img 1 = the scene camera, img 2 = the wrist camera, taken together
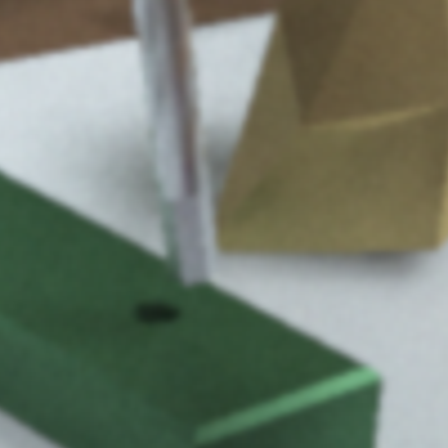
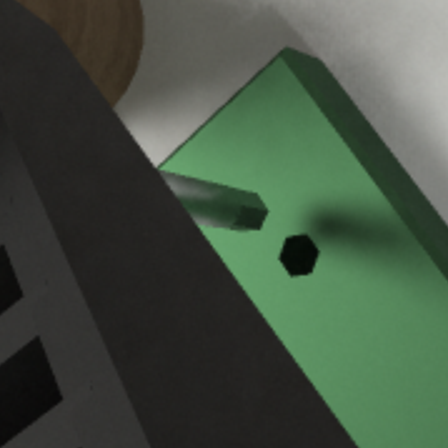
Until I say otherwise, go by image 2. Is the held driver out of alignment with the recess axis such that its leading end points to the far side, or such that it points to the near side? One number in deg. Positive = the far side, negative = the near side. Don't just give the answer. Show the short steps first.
If it were straight, the held driver would be seen about 32° from end-on
It's seen about 21° from end-on
Its tail end leans 32 - 21 = 11° to the near side, so its leading end points to the far side
Final answer: 11
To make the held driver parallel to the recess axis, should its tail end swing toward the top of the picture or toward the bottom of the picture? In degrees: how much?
Up, 1°
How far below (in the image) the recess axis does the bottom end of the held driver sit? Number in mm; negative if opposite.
-3.8
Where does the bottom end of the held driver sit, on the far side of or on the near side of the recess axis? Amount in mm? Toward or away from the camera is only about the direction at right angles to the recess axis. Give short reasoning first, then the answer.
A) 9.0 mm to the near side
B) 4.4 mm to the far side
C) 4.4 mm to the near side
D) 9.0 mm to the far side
Image 2: leading end at [249, 212], recess at [298, 255]
Image 1: leading end at [193, 277], recess at [155, 312]
Let g be the gap along the axis, d the offset away from image 2's camera, and s the offset downward in image 2
s ≈ -3.8 mm
In image 2 it looks 7.1 mm out along the axis: 0.51 g + 0.86 d + 0.01 s = 7.1
In image 1 it looks 3.9 mm out along the axis: 0.9 g - 0.07 d + 0.43 s = 3.9
Solving: g = 6.5 mm, d = 4.4 mm
Final answer: B
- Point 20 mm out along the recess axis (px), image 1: [167, 140]
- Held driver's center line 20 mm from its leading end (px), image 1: [172, 97]
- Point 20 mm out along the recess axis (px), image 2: [215, 234]
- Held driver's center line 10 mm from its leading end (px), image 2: [220, 206]
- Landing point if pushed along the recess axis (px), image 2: [275, 219]
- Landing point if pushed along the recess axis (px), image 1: [189, 332]
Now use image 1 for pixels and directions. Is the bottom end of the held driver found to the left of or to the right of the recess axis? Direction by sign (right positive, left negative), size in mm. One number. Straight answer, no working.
3.9
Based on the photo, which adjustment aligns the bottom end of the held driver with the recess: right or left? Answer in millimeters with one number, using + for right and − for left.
-3.9
